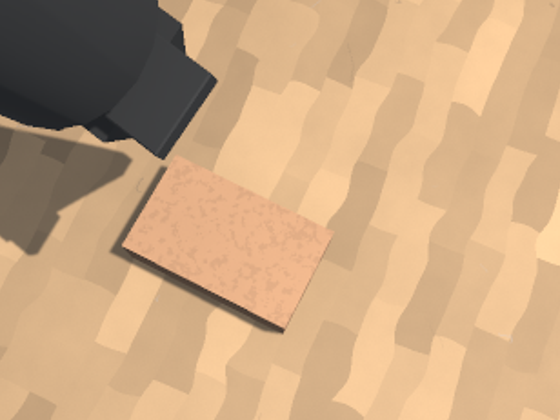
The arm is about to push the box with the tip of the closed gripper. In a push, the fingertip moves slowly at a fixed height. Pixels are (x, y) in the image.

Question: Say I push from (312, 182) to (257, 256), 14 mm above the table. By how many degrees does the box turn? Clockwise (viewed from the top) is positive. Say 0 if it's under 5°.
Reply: 29
